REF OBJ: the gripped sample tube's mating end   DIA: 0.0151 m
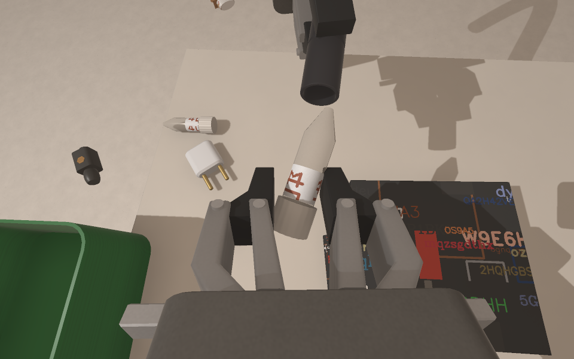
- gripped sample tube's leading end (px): (329, 108)
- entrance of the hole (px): (319, 95)
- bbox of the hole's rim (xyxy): [302, 85, 335, 104]
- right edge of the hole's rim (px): (335, 97)
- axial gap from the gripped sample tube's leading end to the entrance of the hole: 10 mm
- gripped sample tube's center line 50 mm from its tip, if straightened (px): (315, 217)
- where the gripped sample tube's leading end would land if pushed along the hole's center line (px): (331, 89)

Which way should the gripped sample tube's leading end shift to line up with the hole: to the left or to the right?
left

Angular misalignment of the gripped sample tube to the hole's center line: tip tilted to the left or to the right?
right

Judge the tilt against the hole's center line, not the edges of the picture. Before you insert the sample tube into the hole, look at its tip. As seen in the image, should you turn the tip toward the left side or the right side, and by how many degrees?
The left side, 11.0 degrees

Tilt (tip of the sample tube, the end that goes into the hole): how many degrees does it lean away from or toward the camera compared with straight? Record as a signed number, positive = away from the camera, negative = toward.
-13.4°

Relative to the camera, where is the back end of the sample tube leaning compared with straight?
Away from the camera

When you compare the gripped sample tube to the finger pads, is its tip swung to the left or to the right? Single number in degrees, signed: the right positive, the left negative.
18.7

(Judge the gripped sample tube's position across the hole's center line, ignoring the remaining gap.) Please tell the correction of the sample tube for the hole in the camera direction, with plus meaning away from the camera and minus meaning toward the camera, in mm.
+6 mm

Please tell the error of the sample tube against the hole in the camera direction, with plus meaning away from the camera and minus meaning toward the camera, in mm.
-6 mm
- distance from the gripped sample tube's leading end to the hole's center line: 8 mm
